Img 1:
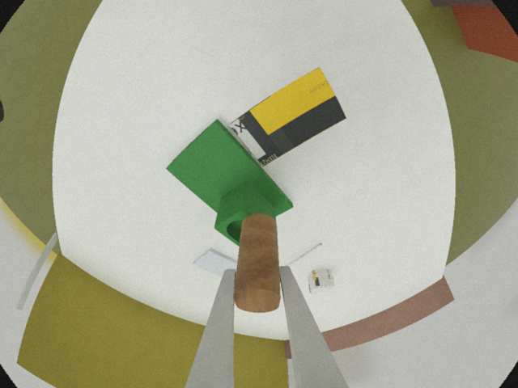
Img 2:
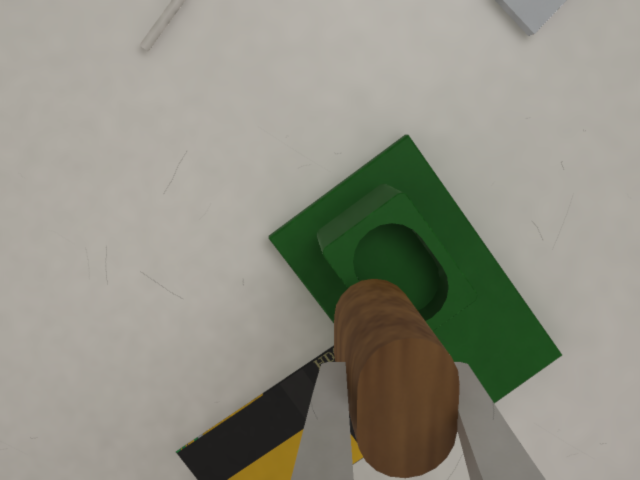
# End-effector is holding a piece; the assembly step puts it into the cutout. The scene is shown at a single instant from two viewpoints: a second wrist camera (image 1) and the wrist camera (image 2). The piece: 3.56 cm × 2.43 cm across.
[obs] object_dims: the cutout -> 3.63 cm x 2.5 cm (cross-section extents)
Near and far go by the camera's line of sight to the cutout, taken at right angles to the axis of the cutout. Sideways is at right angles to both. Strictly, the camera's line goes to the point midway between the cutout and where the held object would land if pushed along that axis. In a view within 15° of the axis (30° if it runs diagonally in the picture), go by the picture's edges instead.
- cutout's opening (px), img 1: (246, 234)
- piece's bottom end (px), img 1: (259, 232)
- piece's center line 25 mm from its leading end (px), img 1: (258, 261)
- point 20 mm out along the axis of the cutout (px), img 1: (245, 254)
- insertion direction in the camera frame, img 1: [0.00, -0.63, 0.78]
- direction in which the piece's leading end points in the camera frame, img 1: [0.03, -0.60, 0.80]
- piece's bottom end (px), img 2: (372, 333)
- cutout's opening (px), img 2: (401, 274)
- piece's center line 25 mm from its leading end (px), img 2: (386, 364)
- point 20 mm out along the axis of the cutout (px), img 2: (413, 289)
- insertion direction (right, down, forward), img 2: [-0.06, -0.16, 0.99]
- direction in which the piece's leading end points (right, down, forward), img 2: [-0.08, -0.20, 0.98]
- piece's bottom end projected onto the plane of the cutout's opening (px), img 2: (367, 323)
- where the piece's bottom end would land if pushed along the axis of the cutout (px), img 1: (259, 220)

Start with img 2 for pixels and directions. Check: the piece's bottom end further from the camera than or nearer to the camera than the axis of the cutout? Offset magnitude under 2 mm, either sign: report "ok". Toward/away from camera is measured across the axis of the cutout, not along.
further

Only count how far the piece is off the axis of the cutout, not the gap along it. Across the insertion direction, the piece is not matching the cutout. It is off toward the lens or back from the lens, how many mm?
Back from the lens, 8.2 mm.

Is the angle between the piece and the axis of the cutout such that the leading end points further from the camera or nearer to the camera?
nearer

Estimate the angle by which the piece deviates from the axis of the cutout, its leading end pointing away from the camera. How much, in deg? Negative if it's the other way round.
-3

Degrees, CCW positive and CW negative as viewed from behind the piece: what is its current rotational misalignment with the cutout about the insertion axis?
-36°

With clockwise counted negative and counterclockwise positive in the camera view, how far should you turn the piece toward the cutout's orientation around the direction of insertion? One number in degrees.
+36°

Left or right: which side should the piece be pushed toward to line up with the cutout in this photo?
right

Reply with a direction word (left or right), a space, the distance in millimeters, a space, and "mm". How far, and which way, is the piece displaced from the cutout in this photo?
left 17.7 mm
